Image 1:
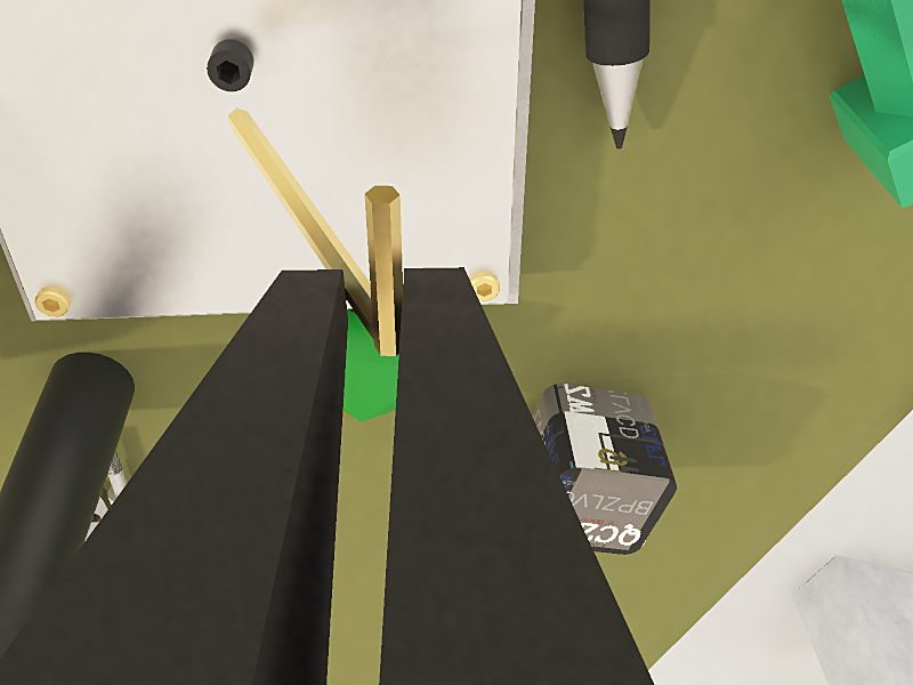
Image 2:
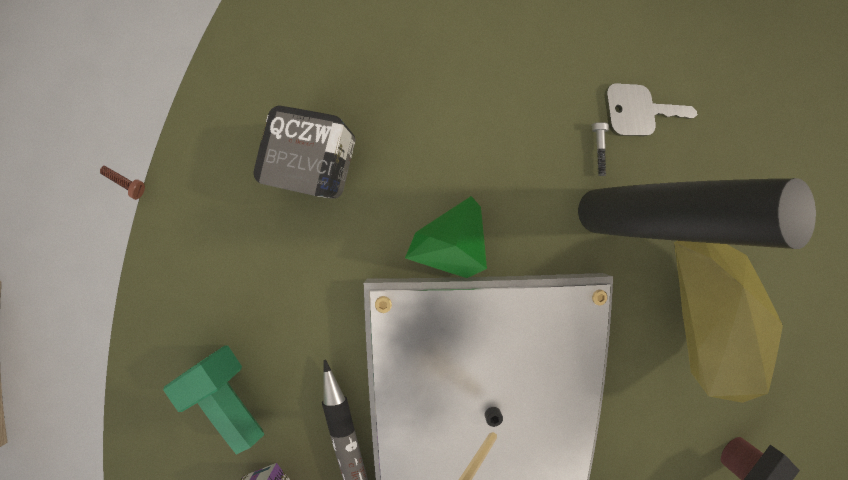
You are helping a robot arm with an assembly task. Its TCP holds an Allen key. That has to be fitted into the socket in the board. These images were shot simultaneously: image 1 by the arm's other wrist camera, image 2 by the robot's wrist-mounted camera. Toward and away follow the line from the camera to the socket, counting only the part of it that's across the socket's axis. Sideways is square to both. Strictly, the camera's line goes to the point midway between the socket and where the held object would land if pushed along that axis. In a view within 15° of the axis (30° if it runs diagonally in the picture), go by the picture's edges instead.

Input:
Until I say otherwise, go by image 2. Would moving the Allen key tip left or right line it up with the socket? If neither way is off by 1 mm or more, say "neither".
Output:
Right
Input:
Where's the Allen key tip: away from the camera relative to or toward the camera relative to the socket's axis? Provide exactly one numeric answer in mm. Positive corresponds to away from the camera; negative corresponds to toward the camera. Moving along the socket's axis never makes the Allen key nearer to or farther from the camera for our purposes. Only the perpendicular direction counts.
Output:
-2.1
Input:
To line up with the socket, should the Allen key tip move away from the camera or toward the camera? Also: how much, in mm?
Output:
Away, 2.1 mm
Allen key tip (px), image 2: (493, 435)
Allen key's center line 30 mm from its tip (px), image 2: (468, 474)
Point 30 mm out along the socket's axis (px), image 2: (509, 458)
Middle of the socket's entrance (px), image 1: (228, 72)
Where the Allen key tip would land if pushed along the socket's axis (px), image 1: (249, 78)
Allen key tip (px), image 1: (237, 117)
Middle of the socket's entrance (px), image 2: (494, 419)
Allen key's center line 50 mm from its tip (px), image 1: (368, 305)
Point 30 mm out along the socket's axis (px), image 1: (199, 159)
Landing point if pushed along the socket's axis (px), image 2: (487, 418)
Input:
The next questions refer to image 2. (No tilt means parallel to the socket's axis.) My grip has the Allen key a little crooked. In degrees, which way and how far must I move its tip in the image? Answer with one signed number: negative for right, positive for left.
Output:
22°
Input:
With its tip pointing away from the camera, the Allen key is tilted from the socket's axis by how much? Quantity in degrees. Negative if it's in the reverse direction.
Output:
12
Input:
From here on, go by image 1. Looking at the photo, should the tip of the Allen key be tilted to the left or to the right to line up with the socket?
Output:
To the right.
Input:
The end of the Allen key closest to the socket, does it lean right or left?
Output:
It leans left.
